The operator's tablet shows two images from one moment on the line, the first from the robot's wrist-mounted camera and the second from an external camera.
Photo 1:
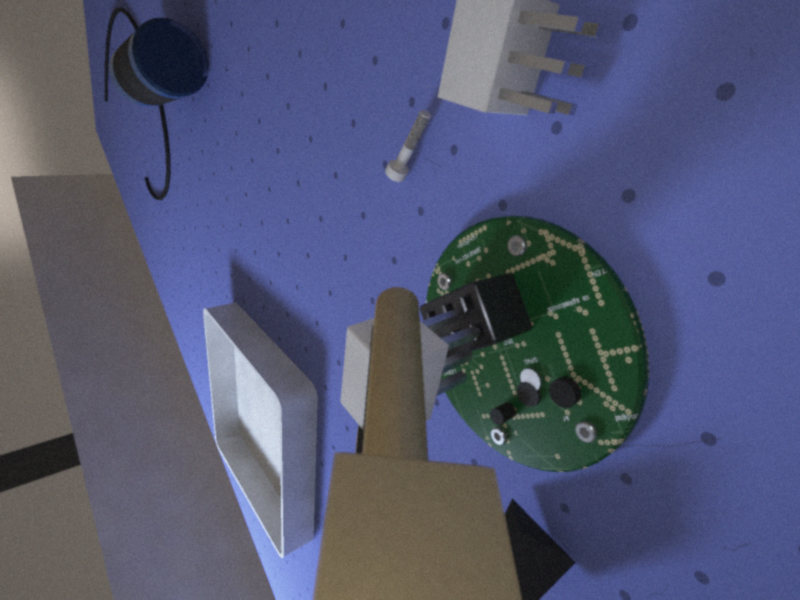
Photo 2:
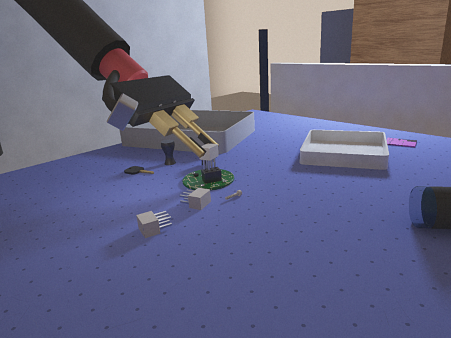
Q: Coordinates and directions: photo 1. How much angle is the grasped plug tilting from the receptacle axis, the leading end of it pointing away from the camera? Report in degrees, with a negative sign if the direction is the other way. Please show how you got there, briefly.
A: Leading end at (459, 346)
30 mm back along its center line: (371, 383)
If it were straight, that would be at (372, 378)
The difference has a component of 2.3 px away from the camera
At about 2.12 px/mm, that's 2.3 / 2.12 = 1.1 mm
Its back end leans asin(1.1 / 30) = 2° that way, so its leading end points toward the camera
=> -2

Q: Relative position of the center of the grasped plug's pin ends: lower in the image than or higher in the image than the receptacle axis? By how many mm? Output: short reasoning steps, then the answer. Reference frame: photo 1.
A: Leading end at (459, 346), receptacle at (453, 323)
Gap along the axis ≈ 0.7 mm
Pushed straight in, it lands at (461, 345)
Its miss has a component of 23.0 px down in the image
Scale that way ≈ 3.58 px/mm
Offset = 23.0 / 3.58 = 6.4 mm
=> Lower, 6.4 mm

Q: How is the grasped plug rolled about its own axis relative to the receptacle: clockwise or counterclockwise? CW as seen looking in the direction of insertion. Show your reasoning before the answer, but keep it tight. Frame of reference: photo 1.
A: Across its leading end, its midline runs from (447, 335) to (472, 356)
Matched to the receptacle, that would run from (452, 328) to (466, 363)
So it's rolled about 43° counterclockwise
=> Counterclockwise

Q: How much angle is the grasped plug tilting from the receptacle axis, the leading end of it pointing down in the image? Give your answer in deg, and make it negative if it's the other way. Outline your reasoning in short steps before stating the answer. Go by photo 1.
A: Leading end at (459, 346)
30 mm back along its center line: (371, 383)
If it were straight, that would be at (372, 378)
The difference has a component of 5.0 px down in the image
At about 4.2 px/mm, that's 5.0 / 4.2 = 1.2 mm
Its back end leans asin(1.2 / 30) = 2° that way, so its leading end points up in the image
=> -2
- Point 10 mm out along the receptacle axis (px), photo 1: (427, 332)
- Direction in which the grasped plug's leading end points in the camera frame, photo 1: [0.78, -0.24, 0.57]
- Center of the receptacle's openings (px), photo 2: (211, 169)
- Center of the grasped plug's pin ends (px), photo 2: (209, 167)
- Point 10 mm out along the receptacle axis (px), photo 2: (210, 163)
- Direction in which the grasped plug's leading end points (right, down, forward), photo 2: [0.04, 0.95, 0.31]
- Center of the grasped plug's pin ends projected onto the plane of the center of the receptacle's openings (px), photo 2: (209, 168)
